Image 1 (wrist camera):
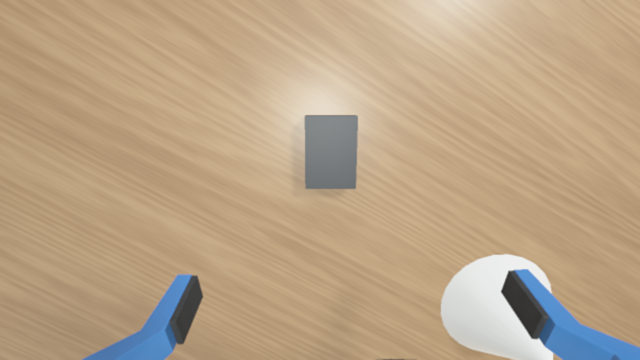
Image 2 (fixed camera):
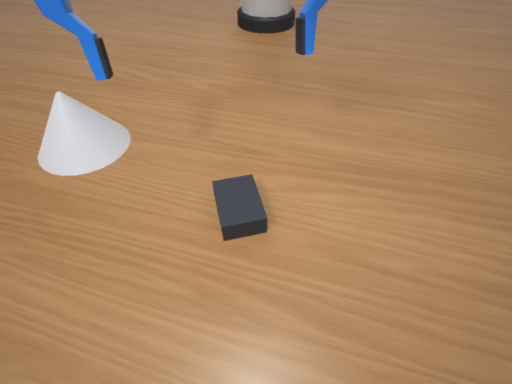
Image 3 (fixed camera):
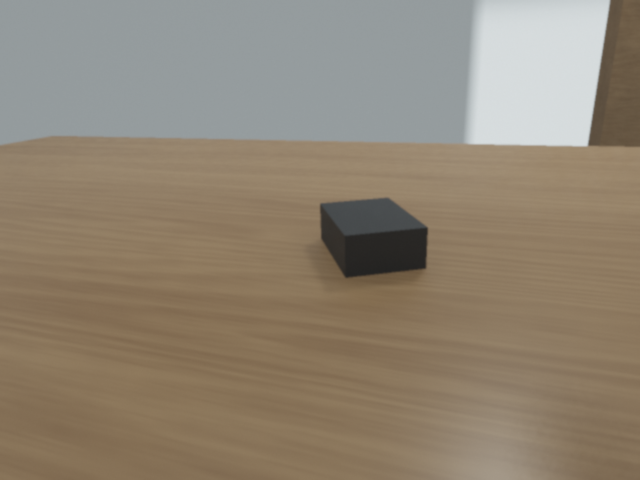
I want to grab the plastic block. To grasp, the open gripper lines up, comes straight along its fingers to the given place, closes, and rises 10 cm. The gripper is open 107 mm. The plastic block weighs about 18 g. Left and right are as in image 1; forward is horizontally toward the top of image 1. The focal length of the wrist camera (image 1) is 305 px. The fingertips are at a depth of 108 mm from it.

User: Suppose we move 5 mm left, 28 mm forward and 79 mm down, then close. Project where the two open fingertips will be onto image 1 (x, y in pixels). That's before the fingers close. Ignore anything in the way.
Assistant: [239, 167] and [422, 164]

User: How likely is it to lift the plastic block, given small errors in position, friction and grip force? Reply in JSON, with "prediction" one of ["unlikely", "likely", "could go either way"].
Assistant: {"prediction": "likely"}

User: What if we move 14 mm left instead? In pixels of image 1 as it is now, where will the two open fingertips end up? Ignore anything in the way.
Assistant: [161, 285] and [464, 280]

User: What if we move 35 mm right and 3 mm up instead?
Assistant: [297, 290] and [609, 285]

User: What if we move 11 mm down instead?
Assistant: [211, 269] and [486, 264]

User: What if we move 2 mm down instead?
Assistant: [203, 282] and [500, 277]

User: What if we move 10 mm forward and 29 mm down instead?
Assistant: [223, 227] and [468, 223]

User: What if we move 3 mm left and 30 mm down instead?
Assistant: [219, 248] and [457, 244]

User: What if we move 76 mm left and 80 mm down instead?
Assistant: [126, 211] and [302, 208]
